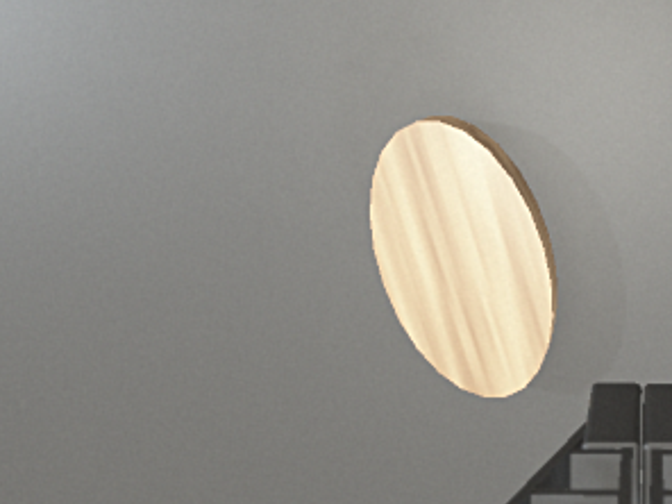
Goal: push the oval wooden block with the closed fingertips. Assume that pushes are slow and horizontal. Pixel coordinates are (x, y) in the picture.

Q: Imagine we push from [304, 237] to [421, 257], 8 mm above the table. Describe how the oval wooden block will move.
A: It slides along with almost no turn.
